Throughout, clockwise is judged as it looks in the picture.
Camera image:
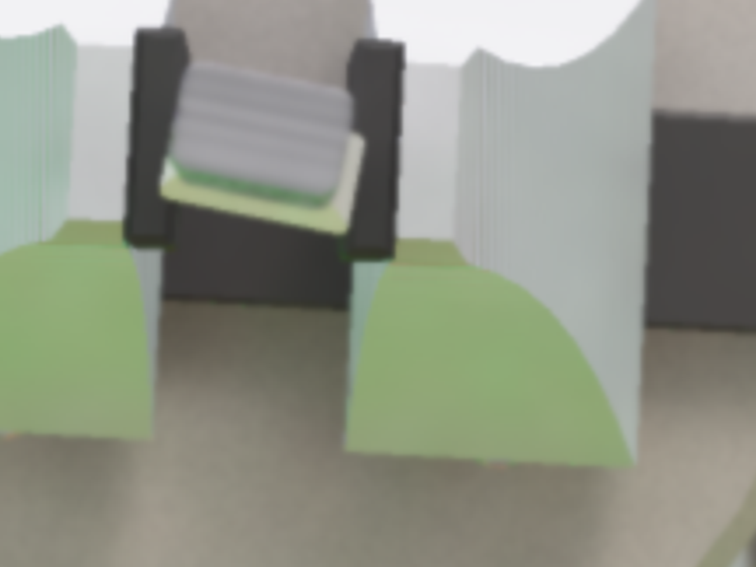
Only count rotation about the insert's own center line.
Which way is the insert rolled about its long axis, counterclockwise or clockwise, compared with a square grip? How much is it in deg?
Clockwise, 8.2 degrees
